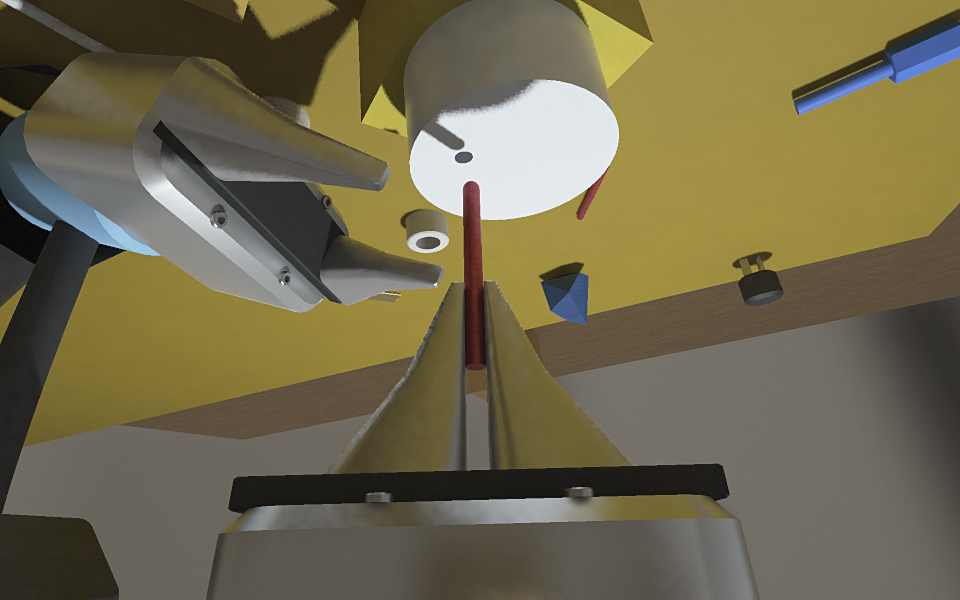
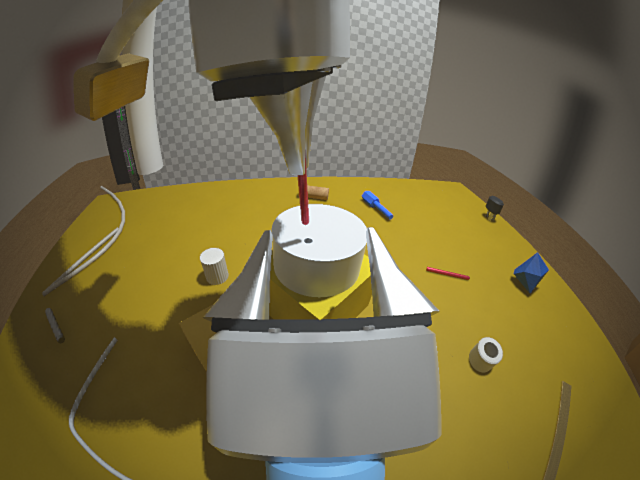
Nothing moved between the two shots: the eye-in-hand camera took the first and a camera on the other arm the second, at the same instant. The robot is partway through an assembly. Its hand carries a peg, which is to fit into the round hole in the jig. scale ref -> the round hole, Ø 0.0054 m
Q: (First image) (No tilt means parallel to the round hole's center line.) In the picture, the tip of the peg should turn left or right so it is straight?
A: left
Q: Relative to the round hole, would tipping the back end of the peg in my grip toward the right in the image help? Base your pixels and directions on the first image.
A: Yes
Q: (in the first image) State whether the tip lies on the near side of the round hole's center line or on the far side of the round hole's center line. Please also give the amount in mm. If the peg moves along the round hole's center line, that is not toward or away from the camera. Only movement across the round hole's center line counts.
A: 2 mm to the near side
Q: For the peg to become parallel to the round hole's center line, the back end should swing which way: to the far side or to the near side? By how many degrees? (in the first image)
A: 5° to the far side
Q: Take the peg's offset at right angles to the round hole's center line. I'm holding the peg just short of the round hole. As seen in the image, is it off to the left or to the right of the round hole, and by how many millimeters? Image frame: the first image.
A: To the right, 1 mm
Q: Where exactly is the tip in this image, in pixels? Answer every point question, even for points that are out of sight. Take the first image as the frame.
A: [471, 183]
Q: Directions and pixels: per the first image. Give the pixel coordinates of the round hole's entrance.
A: [463, 157]
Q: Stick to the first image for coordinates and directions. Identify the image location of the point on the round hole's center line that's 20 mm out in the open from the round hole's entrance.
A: [471, 216]
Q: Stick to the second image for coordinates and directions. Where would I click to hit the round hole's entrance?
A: [308, 240]
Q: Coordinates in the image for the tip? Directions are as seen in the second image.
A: [305, 224]
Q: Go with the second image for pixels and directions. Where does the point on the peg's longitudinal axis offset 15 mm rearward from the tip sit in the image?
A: [304, 202]
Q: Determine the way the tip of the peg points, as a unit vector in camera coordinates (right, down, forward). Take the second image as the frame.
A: [0.02, 0.75, 0.66]
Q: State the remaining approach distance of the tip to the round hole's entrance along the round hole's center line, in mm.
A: 11 mm
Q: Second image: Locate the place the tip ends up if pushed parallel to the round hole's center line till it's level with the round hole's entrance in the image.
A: [305, 239]
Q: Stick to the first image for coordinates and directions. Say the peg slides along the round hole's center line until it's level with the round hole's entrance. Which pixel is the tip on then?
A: [466, 152]
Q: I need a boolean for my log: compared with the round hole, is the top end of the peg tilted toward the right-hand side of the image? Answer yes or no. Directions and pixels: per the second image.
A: no
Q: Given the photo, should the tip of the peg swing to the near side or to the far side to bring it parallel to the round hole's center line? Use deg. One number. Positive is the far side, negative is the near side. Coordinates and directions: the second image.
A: -4
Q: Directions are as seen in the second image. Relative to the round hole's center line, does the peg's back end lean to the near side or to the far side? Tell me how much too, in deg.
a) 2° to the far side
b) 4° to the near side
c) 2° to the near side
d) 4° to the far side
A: b
